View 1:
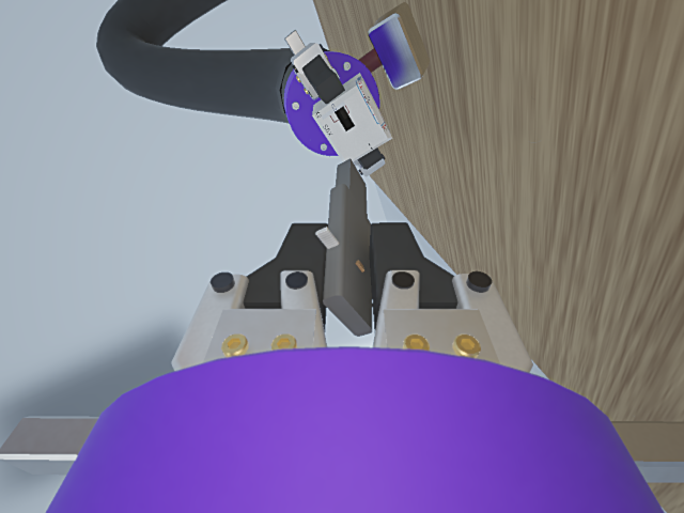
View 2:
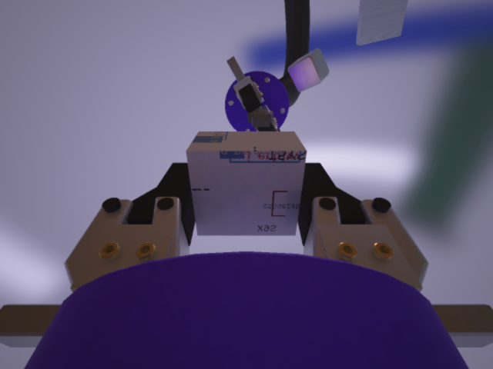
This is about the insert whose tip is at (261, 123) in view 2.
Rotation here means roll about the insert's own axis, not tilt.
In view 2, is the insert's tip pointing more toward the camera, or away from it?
Toward

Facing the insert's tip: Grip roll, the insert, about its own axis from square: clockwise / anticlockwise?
Clockwise
